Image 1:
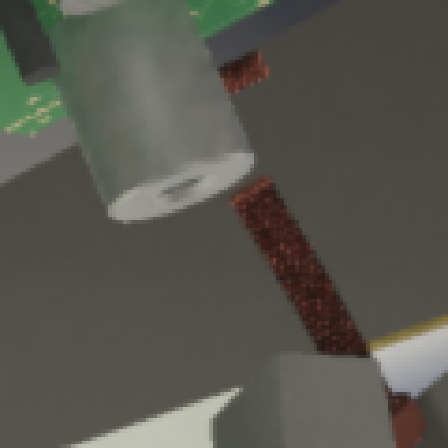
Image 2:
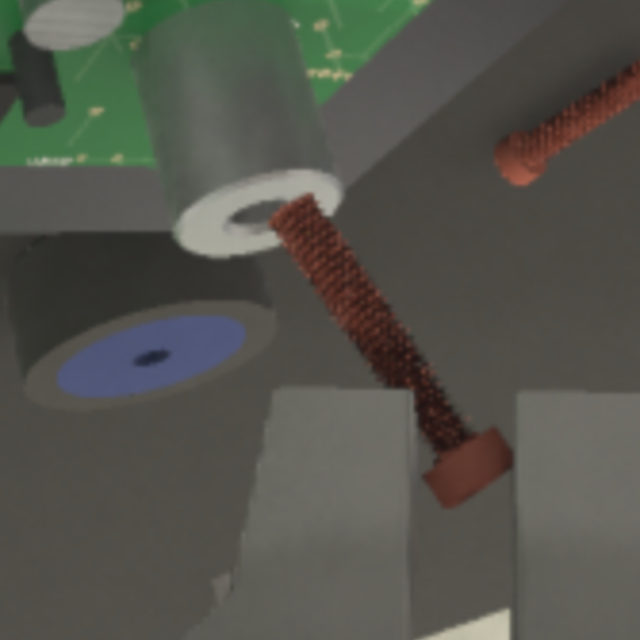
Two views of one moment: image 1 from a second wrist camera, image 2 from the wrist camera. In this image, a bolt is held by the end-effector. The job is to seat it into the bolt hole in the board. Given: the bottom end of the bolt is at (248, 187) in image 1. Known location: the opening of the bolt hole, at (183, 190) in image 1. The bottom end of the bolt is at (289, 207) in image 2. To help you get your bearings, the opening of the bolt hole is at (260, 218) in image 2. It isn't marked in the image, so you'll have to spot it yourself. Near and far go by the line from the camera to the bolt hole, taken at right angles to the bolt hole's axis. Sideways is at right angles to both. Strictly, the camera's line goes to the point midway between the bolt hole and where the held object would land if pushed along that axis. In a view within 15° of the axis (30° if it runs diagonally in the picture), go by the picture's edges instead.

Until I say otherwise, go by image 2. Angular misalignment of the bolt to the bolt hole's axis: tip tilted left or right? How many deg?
left, 18 degrees

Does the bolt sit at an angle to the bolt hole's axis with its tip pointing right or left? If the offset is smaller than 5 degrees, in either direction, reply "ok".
left

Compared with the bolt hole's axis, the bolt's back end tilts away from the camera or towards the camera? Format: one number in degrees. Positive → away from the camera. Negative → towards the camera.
+11

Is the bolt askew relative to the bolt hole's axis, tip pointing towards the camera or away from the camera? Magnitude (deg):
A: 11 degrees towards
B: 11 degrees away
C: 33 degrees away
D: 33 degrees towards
A

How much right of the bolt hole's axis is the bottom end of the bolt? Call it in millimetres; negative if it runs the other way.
+2

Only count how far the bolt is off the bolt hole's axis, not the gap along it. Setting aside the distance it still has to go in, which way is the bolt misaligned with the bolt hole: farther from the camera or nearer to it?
Nearer

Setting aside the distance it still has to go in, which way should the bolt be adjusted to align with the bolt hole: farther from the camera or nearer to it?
Farther
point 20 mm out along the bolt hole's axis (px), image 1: (272, 427)
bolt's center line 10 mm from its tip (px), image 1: (314, 298)
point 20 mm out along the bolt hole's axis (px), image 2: (333, 471)
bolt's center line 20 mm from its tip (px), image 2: (453, 444)
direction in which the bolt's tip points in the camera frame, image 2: [-0.57, -0.82, -0.09]
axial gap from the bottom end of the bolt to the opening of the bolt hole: 2 mm
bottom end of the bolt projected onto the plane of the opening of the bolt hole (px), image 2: (280, 177)
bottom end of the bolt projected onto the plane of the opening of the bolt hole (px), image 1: (236, 157)
